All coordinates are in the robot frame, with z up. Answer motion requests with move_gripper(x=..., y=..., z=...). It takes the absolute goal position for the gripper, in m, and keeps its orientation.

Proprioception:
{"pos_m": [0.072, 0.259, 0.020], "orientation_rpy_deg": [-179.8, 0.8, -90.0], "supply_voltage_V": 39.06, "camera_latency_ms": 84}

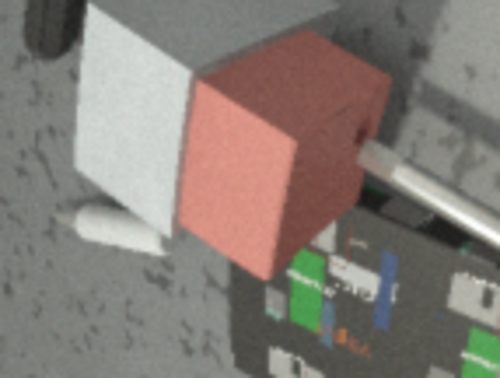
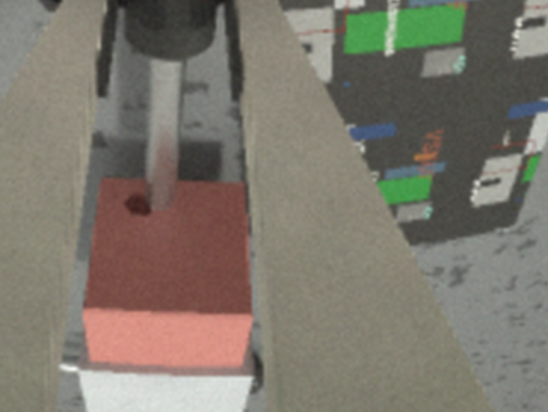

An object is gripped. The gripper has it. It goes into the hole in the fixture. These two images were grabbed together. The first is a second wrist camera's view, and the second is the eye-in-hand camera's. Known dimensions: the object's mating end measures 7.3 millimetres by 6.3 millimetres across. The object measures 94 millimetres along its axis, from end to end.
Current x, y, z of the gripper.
[0.072, 0.259, 0.020]
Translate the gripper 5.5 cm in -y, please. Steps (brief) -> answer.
Now at [0.072, 0.259, 0.020]
Move by [0.000, -0.055, 0.000]
x: 0.072 + 0.000 = 0.072
y: 0.259 - 0.055 = 0.204
z: 0.020 + 0.000 = 0.020
=> move_gripper(x=0.072, y=0.204, z=0.020)
